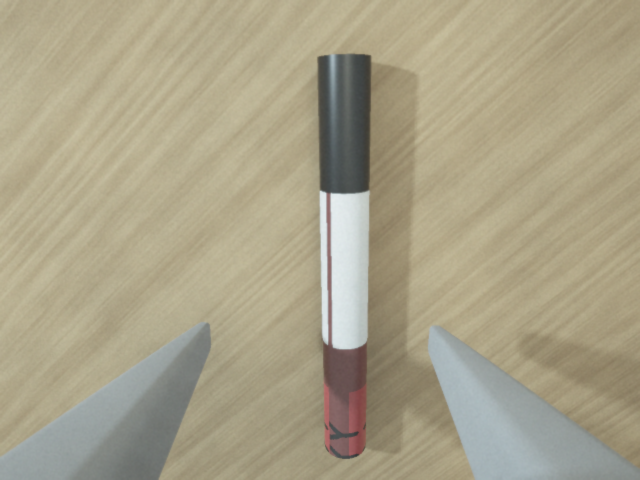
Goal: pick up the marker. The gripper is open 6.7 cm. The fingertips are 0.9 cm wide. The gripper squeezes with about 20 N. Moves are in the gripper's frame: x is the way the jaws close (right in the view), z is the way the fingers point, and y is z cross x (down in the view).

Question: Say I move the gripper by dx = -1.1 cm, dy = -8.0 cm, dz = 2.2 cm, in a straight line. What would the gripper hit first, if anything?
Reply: Nothing
